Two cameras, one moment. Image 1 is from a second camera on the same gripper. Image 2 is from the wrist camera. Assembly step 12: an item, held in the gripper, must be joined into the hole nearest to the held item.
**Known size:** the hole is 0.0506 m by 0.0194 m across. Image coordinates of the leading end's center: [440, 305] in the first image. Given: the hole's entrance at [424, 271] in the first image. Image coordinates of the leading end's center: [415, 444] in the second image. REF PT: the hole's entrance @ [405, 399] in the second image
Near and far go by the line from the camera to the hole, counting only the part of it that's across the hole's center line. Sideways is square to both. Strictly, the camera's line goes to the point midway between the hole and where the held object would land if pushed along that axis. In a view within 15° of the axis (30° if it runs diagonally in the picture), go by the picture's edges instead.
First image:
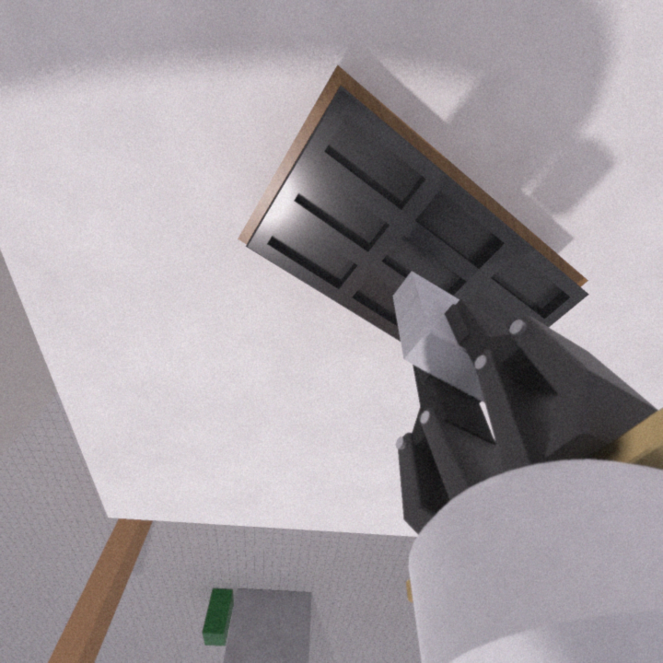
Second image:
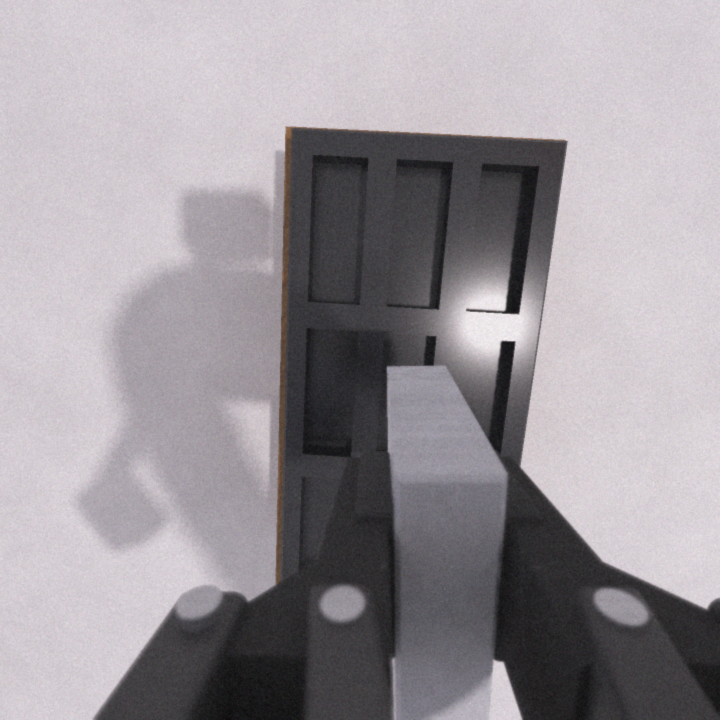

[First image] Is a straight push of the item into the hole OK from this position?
No. Tilt the item's tail end 4 deg farther from the camera, pivoting on its leading end. Turn it 5 deg clockwise, as seen from its tail end. Then push it straight in.
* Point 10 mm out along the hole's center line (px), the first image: [428, 279]
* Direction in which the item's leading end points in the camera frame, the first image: [0.07, -0.52, 0.85]
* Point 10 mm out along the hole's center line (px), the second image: [406, 407]
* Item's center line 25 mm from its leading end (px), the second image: [424, 494]
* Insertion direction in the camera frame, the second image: [0.04, -0.19, 0.98]
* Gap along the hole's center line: 42 mm
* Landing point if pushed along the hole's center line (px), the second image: [405, 402]
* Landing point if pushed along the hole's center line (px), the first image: [423, 271]
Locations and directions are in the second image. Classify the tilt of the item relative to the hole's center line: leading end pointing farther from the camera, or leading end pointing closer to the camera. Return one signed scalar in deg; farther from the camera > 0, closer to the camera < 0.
-4
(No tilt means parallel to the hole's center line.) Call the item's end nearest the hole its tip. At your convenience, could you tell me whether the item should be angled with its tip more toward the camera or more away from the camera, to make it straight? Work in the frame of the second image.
Away
